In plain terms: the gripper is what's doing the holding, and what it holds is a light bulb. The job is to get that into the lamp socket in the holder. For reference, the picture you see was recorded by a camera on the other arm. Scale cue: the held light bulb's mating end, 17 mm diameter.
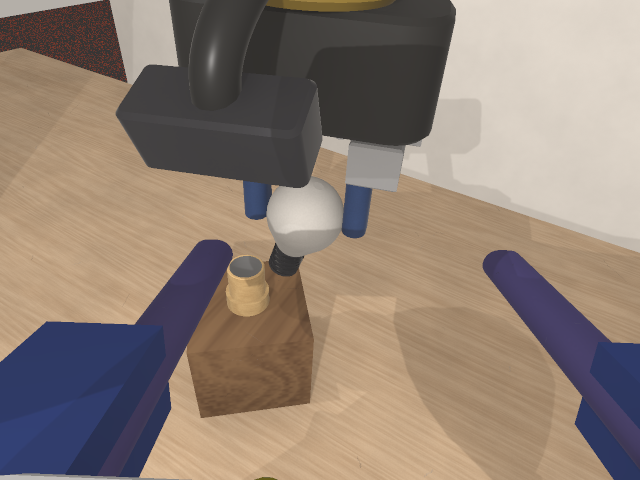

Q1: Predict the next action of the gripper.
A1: Swing the light bulb's upper end 16° left and 8° away from the camera, pivoting on its lower end. Shift the light bulb 20.2 mm left and 4.6 mm away from the camera. Then push it straight in.
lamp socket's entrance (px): (245,266)
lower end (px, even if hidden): (283,265)
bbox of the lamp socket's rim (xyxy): [229, 255, 262, 277]
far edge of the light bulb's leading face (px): (282,254)
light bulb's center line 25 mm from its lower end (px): (296,234)
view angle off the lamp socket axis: 48°
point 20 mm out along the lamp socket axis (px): (243,238)
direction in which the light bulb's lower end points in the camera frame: [-0.34, 0.67, 0.66]
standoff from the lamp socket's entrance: 3.8 mm
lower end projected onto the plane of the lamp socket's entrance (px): (283,270)
